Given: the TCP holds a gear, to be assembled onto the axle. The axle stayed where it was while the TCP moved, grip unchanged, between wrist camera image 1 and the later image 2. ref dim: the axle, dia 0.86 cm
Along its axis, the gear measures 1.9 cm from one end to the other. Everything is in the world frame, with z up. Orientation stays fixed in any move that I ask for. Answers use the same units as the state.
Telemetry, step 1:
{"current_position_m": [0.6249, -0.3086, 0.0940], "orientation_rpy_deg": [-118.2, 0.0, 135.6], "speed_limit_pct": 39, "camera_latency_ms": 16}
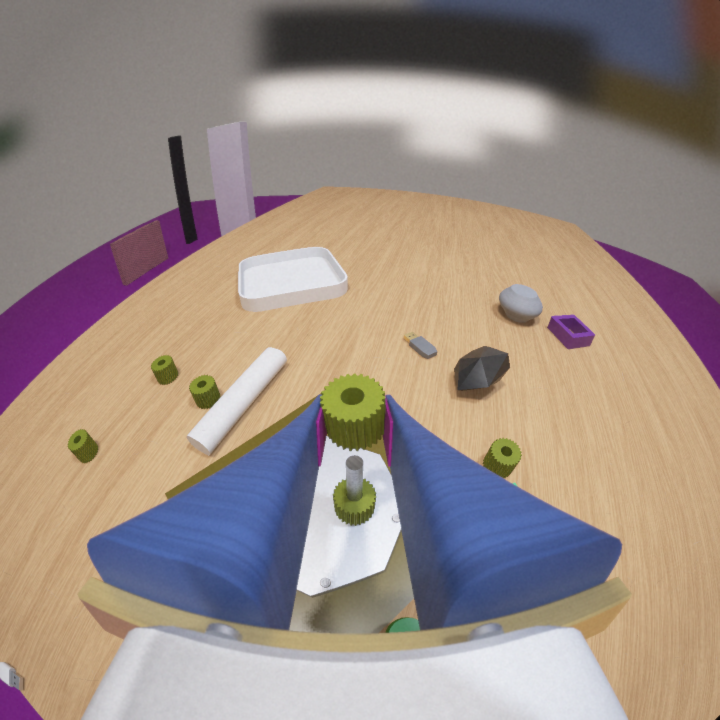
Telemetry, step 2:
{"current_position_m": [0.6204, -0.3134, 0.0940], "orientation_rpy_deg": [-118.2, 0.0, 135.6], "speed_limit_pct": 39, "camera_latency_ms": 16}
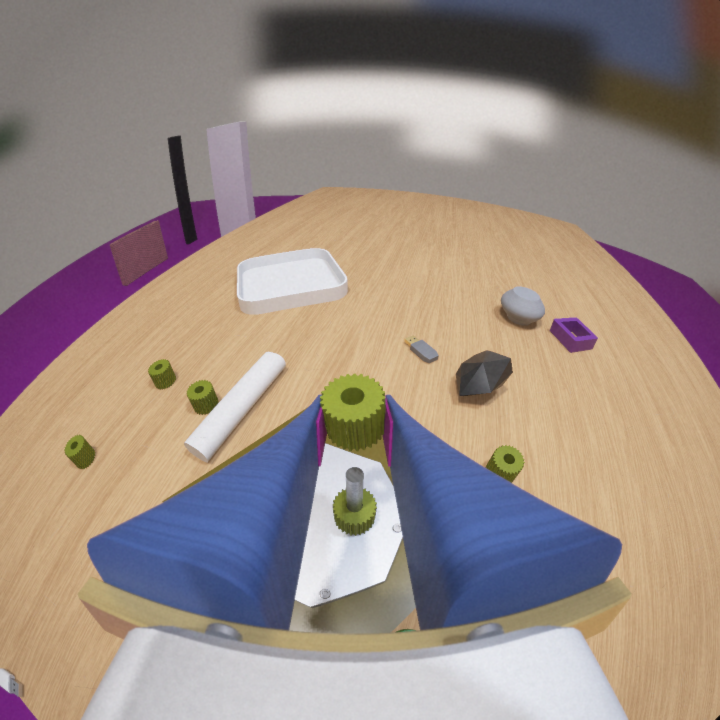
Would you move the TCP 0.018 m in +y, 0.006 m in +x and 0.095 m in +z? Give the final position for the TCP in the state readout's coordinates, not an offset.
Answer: [0.6264, -0.2954, 0.1890]

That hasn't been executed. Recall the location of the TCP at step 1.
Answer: [0.6249, -0.3086, 0.0940]
